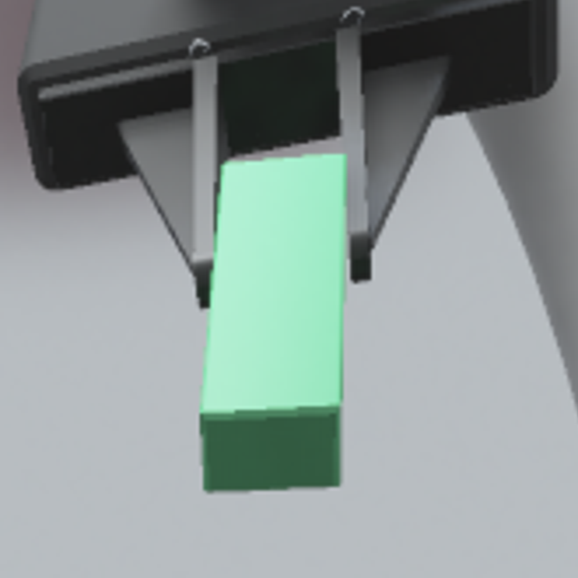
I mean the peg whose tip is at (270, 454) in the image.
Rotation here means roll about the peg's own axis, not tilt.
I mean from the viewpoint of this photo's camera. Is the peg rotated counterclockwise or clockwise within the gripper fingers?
clockwise
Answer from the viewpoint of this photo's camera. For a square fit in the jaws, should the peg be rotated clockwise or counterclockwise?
counterclockwise
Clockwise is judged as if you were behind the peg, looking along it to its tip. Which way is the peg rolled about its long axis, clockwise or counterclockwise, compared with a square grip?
counterclockwise
